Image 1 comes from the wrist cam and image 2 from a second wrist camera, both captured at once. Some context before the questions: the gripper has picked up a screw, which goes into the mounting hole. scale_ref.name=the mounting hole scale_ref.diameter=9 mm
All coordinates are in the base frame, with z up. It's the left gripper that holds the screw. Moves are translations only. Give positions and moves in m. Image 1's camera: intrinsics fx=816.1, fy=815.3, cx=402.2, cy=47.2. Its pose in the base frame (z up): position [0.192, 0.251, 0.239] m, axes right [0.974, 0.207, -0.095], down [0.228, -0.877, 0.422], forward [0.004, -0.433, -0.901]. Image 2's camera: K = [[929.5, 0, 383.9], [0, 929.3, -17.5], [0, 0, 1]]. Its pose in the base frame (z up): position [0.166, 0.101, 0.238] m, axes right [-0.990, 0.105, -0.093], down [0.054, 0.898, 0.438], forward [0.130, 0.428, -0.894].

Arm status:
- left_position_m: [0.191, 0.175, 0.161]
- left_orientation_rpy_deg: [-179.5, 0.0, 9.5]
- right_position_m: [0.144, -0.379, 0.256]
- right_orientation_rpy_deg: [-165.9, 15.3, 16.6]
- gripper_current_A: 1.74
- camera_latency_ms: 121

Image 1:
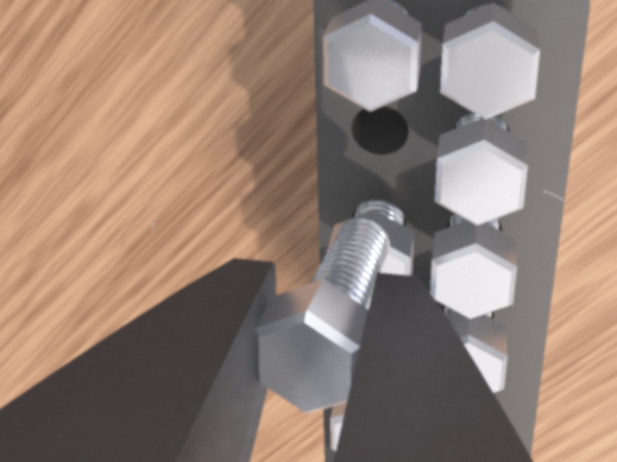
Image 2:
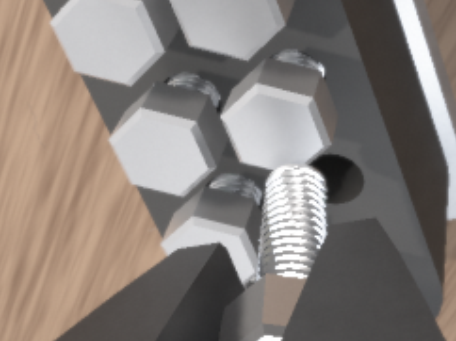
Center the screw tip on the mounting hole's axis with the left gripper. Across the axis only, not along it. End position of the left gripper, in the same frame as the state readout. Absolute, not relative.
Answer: [0.190, 0.185, 0.161]
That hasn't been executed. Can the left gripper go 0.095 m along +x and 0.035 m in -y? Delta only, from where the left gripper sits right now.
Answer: [0.095, -0.035, 0.000]
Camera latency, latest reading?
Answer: 121 ms
